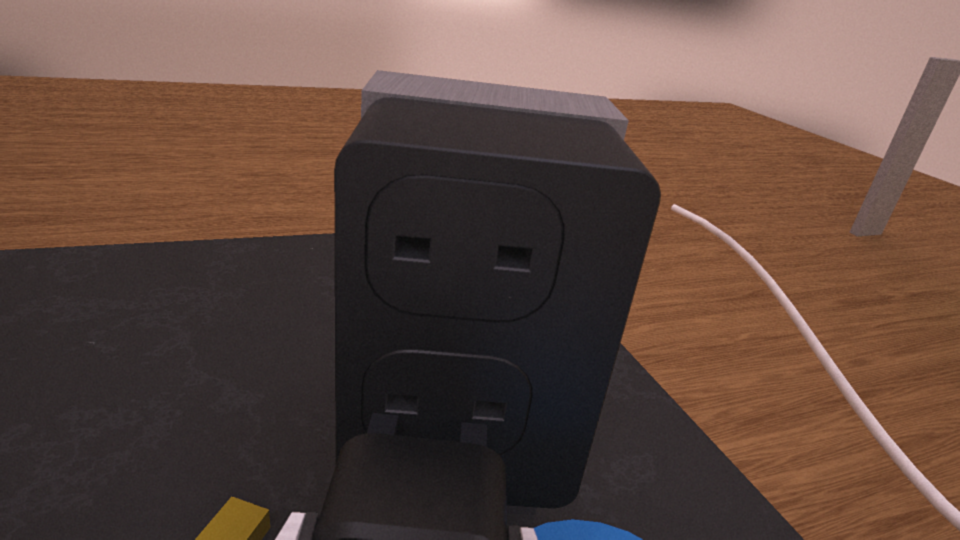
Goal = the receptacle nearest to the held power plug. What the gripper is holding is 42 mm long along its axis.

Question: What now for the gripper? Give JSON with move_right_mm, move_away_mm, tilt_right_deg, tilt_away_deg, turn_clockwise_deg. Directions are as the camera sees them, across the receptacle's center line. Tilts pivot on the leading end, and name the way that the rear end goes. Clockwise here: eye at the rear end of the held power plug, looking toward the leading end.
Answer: {"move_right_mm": 3.8, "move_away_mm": -3.1, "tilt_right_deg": 2, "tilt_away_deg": 1, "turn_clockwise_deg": 0}

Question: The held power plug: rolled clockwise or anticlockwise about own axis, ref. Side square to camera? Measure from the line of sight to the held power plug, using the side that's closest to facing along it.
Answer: Anticlockwise

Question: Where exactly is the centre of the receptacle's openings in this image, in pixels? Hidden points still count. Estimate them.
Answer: (445, 407)

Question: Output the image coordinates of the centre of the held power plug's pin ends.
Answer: (429, 423)

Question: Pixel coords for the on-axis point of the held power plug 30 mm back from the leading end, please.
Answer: (414, 526)

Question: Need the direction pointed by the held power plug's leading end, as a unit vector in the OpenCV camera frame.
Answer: [0.02, -0.46, 0.89]

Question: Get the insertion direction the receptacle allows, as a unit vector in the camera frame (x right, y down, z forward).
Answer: [-0.02, -0.48, 0.88]

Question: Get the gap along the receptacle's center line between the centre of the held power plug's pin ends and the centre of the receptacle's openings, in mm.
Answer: 2.7 mm

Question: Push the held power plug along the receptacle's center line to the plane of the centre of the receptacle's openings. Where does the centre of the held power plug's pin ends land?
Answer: (430, 416)

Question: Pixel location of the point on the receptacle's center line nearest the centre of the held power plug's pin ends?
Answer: (445, 414)

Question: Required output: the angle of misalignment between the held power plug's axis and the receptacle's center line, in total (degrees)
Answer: 3 degrees
